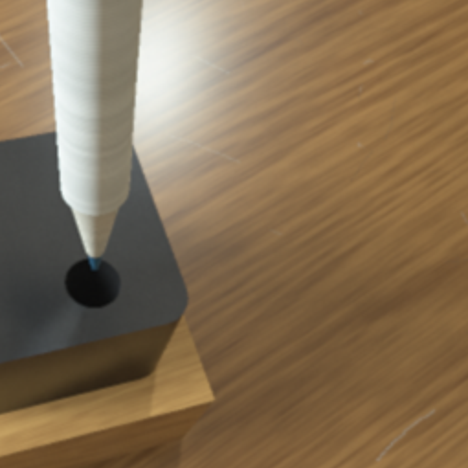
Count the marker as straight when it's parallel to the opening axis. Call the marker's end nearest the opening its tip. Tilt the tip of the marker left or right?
Left
